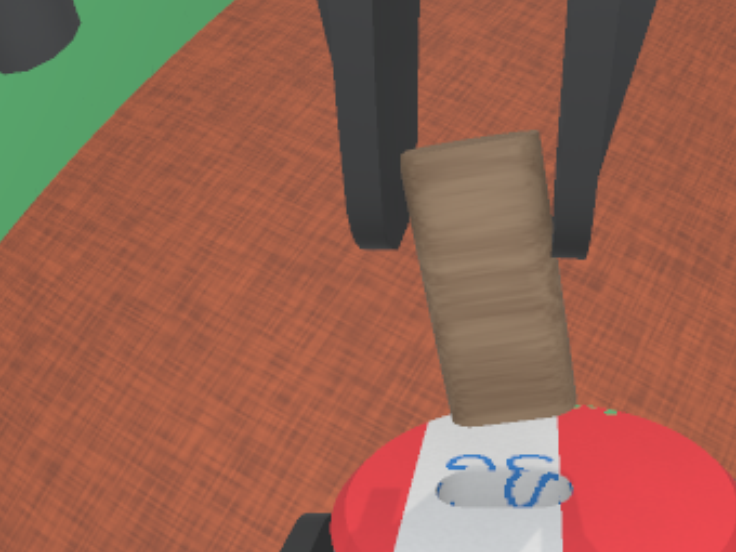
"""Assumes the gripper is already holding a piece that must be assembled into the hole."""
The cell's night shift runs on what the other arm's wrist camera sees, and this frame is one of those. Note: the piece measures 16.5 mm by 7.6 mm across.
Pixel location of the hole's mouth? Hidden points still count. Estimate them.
[504, 488]
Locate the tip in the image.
[514, 408]
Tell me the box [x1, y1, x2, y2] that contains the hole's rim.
[435, 470, 572, 507]
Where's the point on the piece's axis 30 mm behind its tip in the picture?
[474, 180]
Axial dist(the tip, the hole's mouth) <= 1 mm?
No
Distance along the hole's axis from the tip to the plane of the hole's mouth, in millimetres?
9 mm
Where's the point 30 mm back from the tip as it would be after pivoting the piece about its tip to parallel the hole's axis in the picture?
[510, 177]
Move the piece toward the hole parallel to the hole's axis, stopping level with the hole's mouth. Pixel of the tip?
[515, 468]
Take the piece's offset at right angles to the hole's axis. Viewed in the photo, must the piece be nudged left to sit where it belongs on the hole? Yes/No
Yes
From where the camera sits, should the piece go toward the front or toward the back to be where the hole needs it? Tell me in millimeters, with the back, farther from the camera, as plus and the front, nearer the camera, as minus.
-5 mm
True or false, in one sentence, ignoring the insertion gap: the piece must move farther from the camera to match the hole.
False, it must not move farther from the camera.
